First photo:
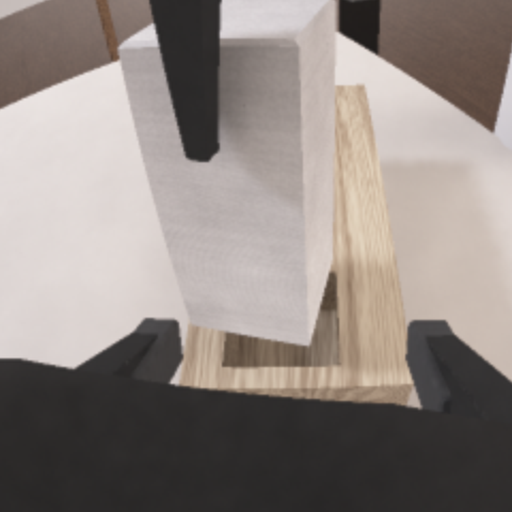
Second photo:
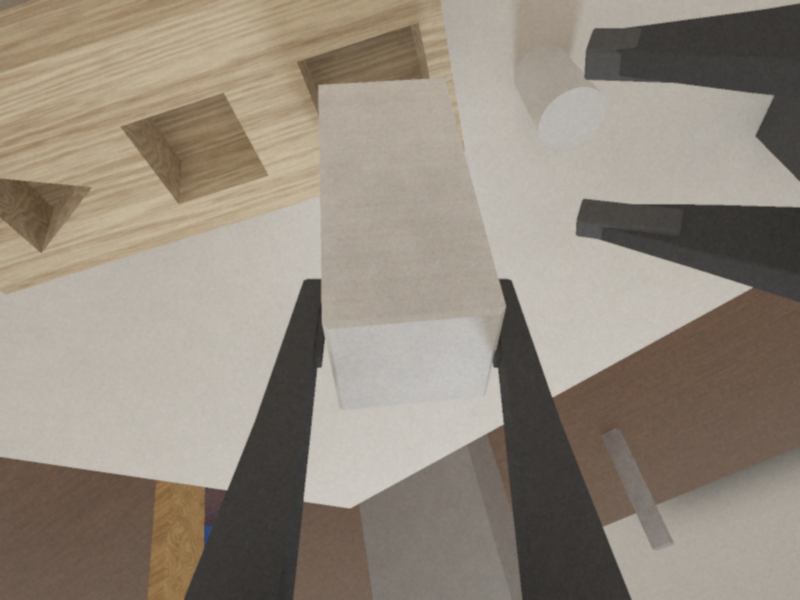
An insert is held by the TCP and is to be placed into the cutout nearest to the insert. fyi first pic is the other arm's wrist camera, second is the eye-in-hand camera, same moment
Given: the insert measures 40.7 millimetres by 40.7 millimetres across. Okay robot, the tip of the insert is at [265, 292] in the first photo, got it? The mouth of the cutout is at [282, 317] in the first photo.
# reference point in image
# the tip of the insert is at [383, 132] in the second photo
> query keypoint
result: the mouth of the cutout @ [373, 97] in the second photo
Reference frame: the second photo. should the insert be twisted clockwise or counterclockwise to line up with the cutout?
counterclockwise
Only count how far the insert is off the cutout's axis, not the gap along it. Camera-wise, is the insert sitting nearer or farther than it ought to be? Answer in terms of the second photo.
farther
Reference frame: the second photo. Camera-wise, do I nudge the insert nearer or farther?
nearer
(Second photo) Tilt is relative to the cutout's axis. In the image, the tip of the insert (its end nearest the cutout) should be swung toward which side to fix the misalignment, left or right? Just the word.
left
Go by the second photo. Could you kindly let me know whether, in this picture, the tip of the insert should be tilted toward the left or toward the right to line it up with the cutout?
The tip should be tilted toward the left.
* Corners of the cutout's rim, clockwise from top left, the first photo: [232, 274], [336, 272], [340, 365], [221, 367]
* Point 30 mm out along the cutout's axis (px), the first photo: [274, 267]
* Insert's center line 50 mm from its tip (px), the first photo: [251, 174]
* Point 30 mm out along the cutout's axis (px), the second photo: [389, 146]
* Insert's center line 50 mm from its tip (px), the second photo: [396, 233]
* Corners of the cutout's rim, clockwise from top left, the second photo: [296, 61], [418, 22], [439, 127], [336, 159]
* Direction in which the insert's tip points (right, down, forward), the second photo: [-0.11, -0.78, 0.61]
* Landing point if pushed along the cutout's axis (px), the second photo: [376, 108]
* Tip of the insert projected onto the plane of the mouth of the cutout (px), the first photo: [270, 316]
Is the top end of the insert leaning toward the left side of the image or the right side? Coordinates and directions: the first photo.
Right side
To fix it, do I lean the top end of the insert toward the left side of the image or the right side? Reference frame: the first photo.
Left side
